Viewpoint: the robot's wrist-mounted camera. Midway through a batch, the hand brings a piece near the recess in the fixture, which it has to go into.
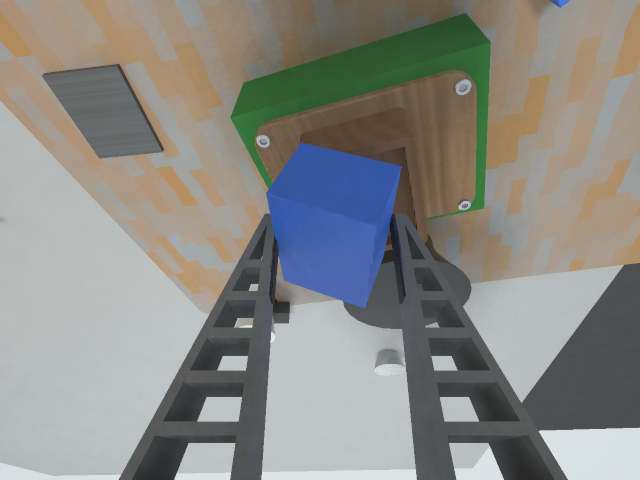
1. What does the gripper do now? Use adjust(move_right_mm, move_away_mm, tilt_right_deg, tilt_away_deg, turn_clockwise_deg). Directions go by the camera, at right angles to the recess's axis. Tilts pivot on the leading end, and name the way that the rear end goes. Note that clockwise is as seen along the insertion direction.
adjust(8.0, 13.9, 21, -2, -17)

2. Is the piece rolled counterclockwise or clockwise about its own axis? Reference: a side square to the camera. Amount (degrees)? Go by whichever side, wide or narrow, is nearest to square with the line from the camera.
Counterclockwise, 16 degrees

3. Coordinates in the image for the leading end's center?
[347, 205]

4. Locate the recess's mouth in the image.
[368, 208]

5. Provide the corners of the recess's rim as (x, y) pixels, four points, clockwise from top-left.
[307, 170], [404, 146], [419, 239], [341, 253]

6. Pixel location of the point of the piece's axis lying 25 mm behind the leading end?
[321, 258]

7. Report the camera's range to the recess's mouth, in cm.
14.7 cm

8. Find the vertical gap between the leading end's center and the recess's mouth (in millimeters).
12.6 mm

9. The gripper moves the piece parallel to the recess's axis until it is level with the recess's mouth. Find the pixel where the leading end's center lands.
[346, 183]

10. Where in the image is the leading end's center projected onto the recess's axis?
[370, 230]
